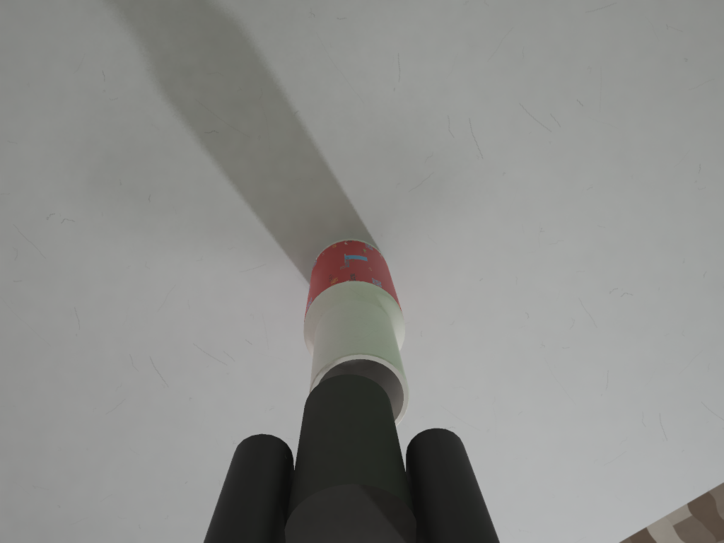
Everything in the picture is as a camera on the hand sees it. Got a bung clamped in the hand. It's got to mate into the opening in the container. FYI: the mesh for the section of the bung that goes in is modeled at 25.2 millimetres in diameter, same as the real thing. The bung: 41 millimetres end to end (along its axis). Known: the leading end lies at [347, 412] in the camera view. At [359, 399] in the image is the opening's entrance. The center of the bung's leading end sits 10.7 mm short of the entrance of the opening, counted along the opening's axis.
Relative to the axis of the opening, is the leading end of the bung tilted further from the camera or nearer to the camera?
nearer
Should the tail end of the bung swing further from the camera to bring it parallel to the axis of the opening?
no
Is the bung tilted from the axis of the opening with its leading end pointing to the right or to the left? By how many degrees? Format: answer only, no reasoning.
0°
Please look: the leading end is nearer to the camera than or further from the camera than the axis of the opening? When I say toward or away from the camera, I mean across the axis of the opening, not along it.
nearer
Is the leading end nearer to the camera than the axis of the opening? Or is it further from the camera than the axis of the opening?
nearer
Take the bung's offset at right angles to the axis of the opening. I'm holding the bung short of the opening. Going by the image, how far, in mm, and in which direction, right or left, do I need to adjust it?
3 mm, right
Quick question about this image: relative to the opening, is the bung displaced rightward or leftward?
It's displaced leftward.
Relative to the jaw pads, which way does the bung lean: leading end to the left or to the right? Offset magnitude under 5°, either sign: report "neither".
neither
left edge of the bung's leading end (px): [304, 414]
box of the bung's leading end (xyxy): [304, 374, 391, 447]
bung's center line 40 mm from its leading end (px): [351, 531]
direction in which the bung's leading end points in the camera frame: [-0.04, -0.35, 0.93]
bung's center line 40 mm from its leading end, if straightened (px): [351, 523]
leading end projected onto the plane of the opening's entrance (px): [347, 391]
